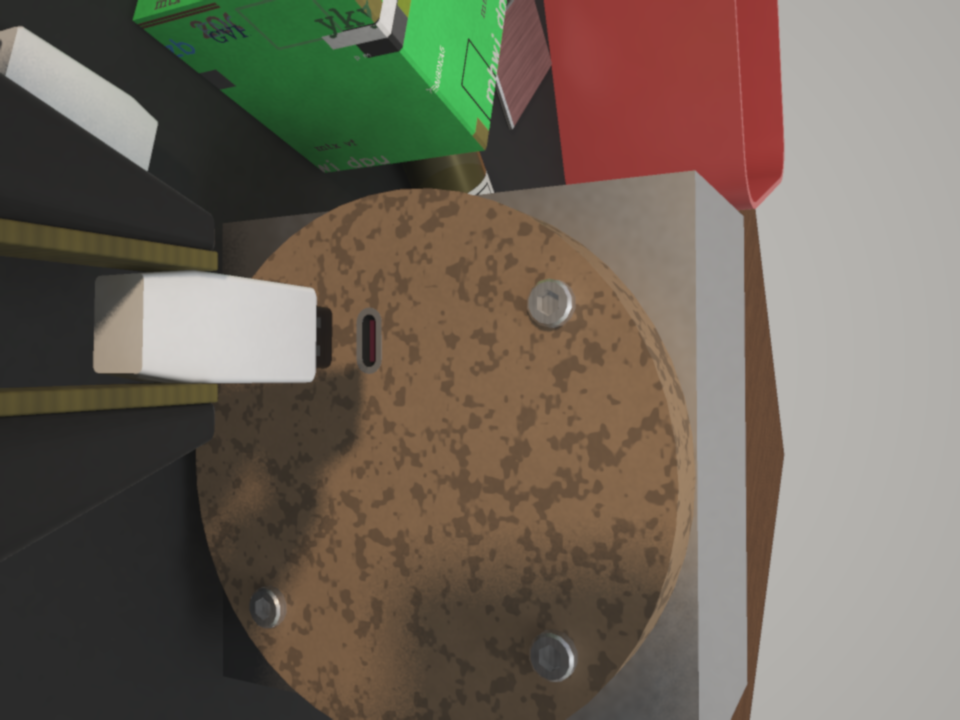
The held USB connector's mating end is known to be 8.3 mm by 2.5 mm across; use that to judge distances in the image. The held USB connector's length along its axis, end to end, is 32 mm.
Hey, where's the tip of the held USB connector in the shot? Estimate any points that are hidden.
x=325, y=337

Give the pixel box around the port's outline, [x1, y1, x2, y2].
[362, 314, 376, 366]

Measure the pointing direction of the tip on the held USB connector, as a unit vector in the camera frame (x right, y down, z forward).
[0.46, 0.02, 0.89]

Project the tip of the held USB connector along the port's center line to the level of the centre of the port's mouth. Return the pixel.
x=409, y=341

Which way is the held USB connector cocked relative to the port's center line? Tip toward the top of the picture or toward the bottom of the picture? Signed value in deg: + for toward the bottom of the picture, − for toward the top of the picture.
1

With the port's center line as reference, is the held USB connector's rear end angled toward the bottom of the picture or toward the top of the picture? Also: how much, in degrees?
Up, 1°

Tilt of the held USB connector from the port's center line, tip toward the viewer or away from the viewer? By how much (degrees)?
0°

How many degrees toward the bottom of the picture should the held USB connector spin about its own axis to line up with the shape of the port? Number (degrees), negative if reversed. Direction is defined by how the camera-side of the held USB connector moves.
0

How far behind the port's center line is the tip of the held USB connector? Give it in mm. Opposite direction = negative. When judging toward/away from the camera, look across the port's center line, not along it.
-7.6

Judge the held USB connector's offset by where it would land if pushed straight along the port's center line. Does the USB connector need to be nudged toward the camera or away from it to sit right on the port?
Away from it
